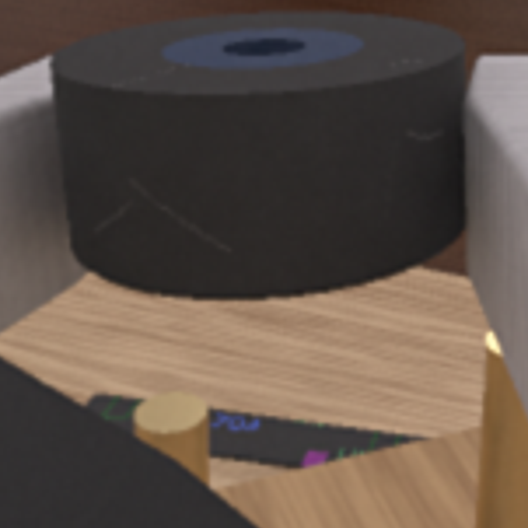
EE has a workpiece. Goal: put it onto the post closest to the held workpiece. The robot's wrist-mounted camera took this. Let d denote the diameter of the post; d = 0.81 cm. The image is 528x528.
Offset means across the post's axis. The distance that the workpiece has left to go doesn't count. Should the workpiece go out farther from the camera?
Yes

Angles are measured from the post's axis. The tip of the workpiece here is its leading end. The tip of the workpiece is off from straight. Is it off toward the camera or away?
toward

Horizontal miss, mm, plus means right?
12 mm

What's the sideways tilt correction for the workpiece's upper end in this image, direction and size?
Right, 2.7°
